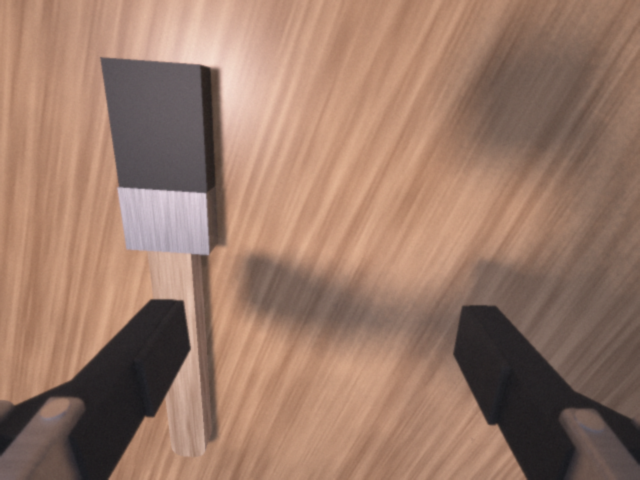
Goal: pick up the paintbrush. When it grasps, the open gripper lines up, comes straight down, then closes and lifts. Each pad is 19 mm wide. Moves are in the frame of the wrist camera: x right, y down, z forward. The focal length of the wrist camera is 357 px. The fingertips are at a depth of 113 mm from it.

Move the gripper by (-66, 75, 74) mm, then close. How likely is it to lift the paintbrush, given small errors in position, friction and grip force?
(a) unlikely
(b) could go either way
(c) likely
b

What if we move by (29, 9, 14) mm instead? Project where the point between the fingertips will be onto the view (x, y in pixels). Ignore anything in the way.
(404, 341)

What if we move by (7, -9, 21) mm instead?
(339, 289)
